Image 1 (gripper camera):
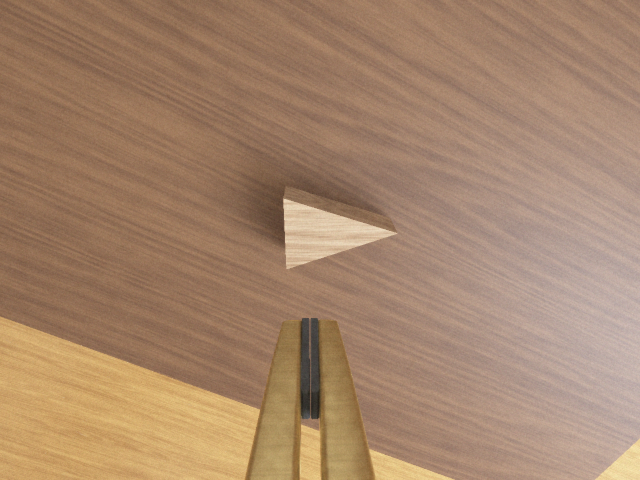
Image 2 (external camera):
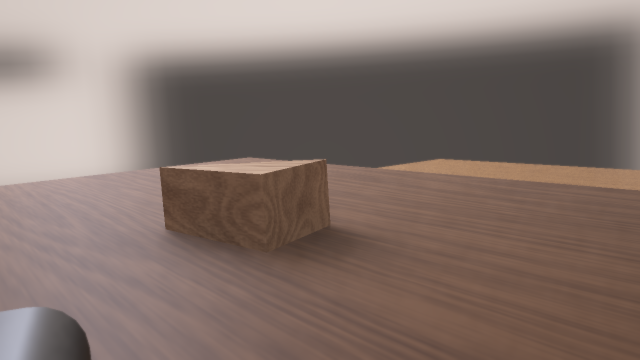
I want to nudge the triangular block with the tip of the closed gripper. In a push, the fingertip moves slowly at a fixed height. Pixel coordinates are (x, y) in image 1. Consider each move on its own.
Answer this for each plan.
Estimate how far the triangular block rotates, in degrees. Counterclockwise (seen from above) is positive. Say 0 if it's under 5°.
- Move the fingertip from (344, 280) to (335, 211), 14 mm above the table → 31
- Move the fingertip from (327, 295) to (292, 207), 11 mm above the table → -55
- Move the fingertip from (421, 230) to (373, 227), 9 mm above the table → 10
